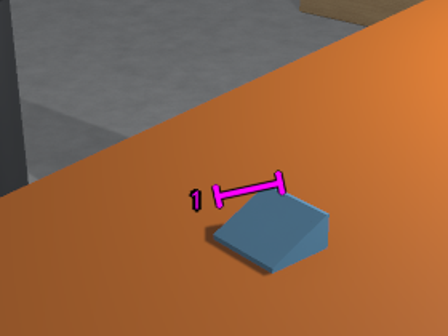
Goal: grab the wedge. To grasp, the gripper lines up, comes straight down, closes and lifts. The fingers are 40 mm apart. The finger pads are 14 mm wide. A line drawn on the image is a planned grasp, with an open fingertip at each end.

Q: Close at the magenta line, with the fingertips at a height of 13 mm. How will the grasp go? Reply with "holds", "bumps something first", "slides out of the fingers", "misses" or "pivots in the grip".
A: misses
